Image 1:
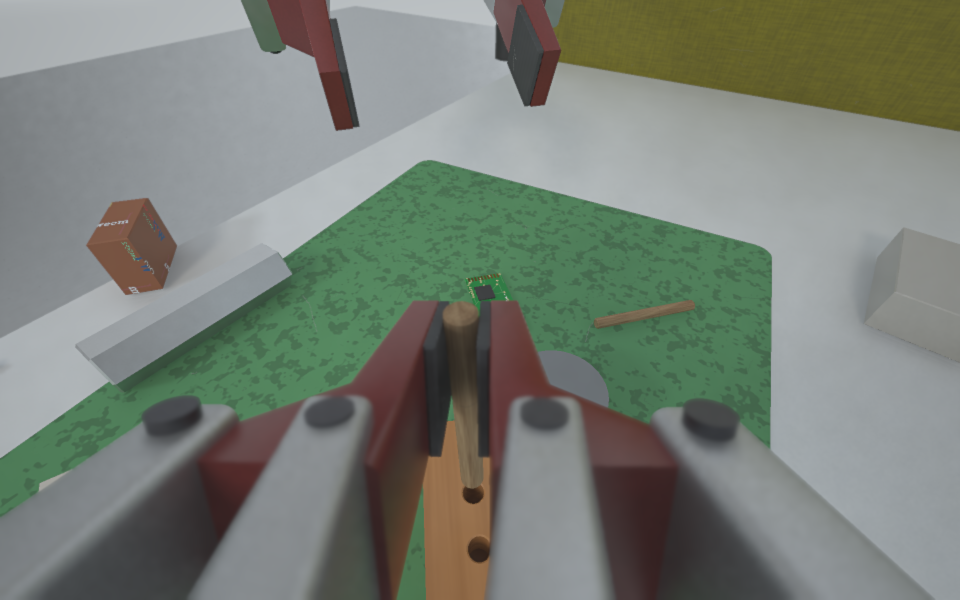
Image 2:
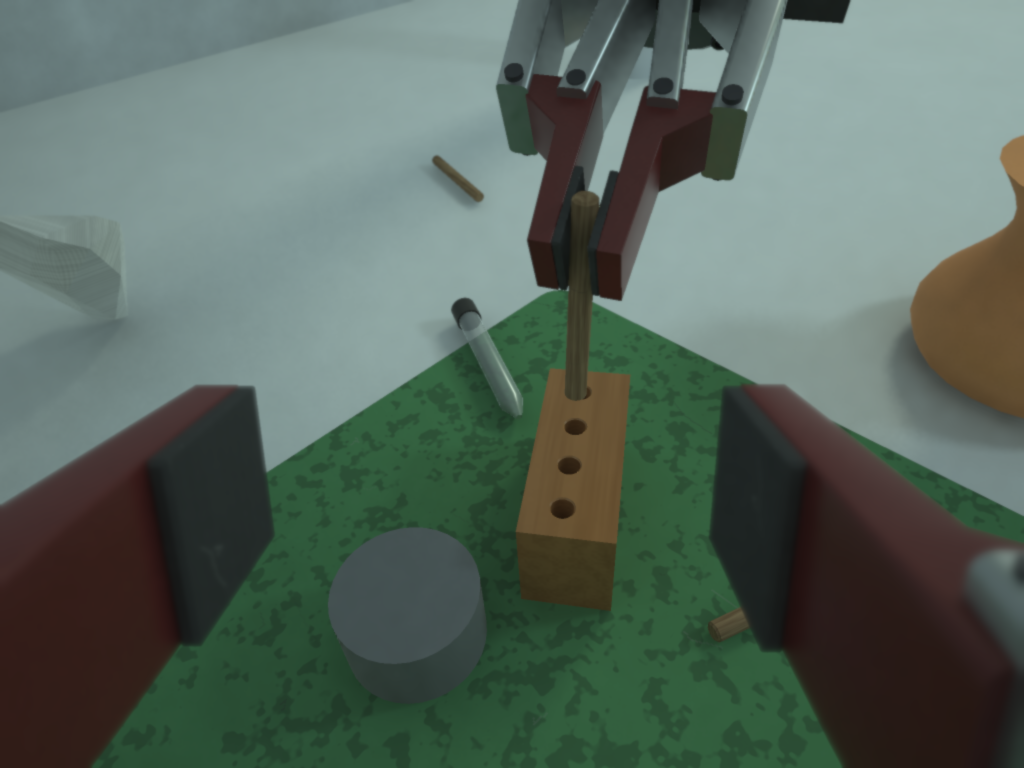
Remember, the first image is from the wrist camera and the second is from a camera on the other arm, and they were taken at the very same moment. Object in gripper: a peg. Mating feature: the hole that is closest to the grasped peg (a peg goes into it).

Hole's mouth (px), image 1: (473, 492)
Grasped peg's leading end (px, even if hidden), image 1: (472, 478)
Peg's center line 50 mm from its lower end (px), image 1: (463, 351)
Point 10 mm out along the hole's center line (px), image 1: (473, 478)
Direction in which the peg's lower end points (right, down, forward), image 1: [0.02, 0.74, 0.67]
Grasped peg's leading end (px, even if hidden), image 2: (575, 394)
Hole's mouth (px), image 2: (569, 464)
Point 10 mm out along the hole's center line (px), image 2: (569, 441)
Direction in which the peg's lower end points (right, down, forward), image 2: [0.03, 0.71, 0.71]
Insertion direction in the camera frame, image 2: [0.05, 0.74, 0.67]
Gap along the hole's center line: 23 mm
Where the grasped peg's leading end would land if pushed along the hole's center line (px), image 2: (574, 451)
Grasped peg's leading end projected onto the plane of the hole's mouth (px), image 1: (471, 510)

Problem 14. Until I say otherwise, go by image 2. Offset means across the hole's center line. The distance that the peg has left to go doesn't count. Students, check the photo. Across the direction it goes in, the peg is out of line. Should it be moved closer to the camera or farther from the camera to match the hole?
Closer

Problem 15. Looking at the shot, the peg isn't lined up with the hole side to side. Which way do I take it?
Left

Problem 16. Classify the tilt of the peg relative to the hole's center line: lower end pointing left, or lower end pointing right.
Left

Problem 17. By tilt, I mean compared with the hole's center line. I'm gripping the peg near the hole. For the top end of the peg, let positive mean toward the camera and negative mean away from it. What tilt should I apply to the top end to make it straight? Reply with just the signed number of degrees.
-2.5
